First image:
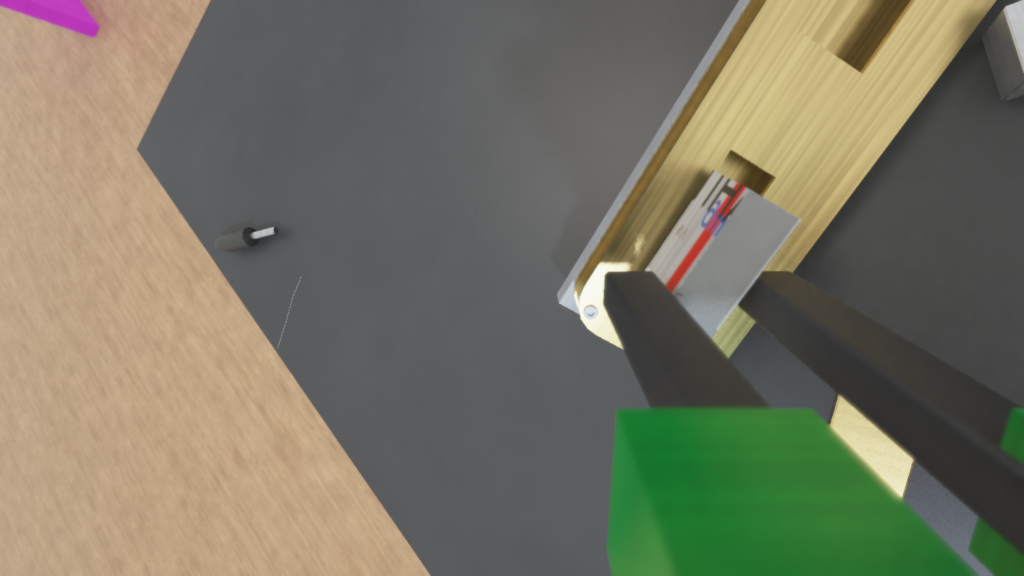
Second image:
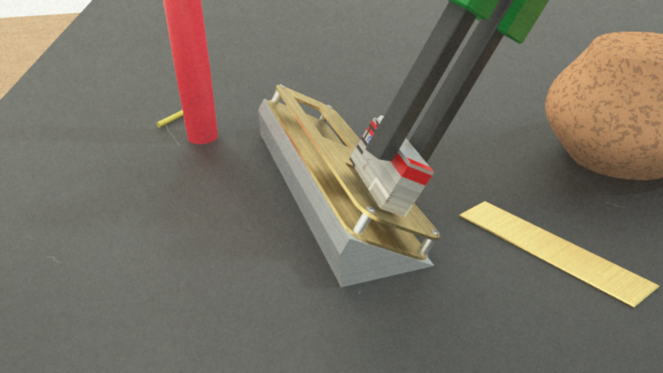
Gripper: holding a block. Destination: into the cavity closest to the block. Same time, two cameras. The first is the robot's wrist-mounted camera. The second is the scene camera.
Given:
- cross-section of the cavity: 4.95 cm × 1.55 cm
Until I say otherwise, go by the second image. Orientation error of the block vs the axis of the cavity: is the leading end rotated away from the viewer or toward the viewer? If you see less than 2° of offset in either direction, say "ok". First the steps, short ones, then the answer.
Leading end at [375, 186]
10 mm back along its center line: [385, 170]
If it were straight, that would be at [385, 170]
The difference has a component of 0.3 px toward the viewer
At about 0.46 px/mm, that's 0.3 / 0.46 = 0.7 mm
Its back end leans asin(0.7 / 10) = 4° that way, so its leading end points away from the viewer
Answer: Away
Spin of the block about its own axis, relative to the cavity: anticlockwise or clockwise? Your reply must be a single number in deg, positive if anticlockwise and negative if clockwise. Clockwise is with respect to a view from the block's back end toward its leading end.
1
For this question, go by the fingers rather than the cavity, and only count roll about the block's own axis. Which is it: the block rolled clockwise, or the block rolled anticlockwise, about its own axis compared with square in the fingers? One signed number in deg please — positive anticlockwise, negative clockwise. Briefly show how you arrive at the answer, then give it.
Across its leading end, its midline runs from [363, 182] to [386, 190]
Square in the fingers, that would run from [367, 186] to [383, 186]
So it's rolled about 29° clockwise
Answer: -29
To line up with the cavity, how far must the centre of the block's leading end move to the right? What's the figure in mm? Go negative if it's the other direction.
-1.3
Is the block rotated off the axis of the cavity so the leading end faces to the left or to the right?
Left
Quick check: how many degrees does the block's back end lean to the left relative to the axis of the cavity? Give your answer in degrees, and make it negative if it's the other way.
-2
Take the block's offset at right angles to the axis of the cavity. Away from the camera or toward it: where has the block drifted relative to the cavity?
Toward it
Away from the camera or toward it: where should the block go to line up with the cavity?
Away from it
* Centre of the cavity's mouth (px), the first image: [701, 240]
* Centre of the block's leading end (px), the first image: [682, 258]
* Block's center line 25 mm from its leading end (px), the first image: [708, 290]
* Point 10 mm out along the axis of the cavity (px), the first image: [713, 248]
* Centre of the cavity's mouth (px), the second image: [372, 187]
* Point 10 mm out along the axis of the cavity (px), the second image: [381, 171]
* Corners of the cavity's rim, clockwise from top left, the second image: [344, 162], [367, 171], [402, 215], [377, 206]
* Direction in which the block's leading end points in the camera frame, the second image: [-0.48, 0.81, 0.35]
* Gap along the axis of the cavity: 3.3 mm
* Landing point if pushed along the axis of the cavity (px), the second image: [372, 191]
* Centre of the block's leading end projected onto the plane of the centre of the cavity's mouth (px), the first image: [679, 255]
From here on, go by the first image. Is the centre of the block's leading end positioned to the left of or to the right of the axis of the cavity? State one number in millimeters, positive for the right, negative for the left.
-5.8
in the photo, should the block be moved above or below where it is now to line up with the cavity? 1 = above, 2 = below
1
